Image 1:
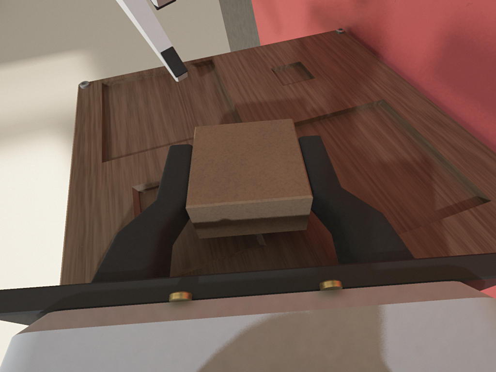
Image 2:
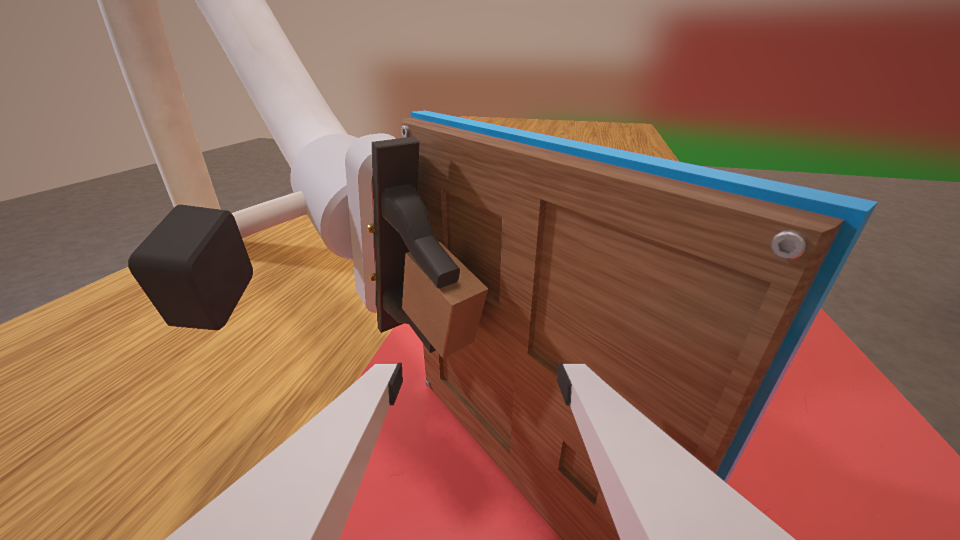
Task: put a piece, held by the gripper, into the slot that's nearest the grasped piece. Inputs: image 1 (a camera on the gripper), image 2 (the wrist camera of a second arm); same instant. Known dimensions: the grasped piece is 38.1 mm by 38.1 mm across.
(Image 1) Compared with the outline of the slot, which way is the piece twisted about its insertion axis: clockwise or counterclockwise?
It's twisted clockwise.

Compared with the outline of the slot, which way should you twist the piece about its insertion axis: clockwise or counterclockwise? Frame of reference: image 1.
Twist it counterclockwise.

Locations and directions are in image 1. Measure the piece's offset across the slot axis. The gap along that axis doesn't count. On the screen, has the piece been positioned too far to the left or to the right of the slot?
It has been positioned too far to the right.

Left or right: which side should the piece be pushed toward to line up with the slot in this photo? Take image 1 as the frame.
left

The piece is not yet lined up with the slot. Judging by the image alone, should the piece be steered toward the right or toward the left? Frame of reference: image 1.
Toward the left

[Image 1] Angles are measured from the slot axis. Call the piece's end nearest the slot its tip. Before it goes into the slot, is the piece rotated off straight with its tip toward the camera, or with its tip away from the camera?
It's rotated with its tip toward the camera.
